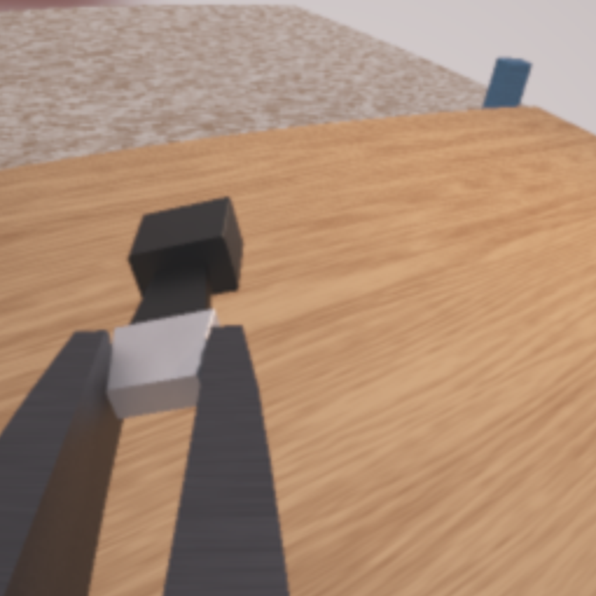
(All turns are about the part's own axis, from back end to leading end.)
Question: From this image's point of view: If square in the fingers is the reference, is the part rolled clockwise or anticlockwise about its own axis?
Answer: anticlockwise
